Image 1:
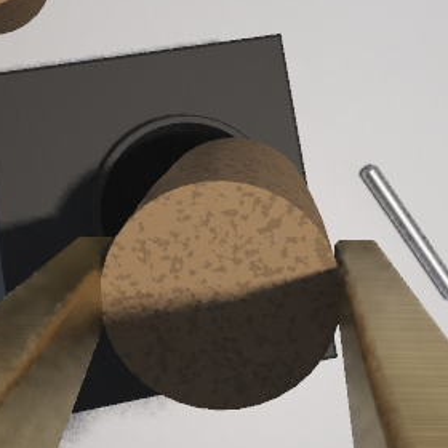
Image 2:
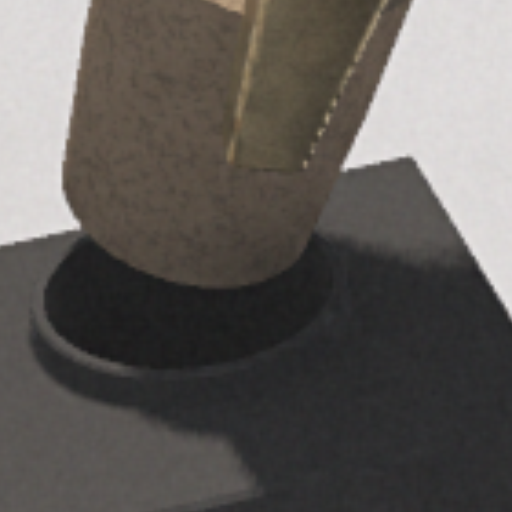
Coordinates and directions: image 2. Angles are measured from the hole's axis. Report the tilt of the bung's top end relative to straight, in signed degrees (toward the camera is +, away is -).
+10°
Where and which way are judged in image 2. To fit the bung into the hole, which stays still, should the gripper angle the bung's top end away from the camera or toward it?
Angle the top end 10 degrees away from the camera.
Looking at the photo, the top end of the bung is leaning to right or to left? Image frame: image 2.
right
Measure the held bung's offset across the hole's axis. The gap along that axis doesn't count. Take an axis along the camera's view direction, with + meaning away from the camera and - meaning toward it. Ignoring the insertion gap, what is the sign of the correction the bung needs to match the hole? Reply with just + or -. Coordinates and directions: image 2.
-
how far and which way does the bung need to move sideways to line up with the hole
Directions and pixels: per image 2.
1.0 mm left
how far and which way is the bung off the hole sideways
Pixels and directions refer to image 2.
1.0 mm right
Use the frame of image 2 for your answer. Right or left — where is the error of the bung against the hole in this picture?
Right
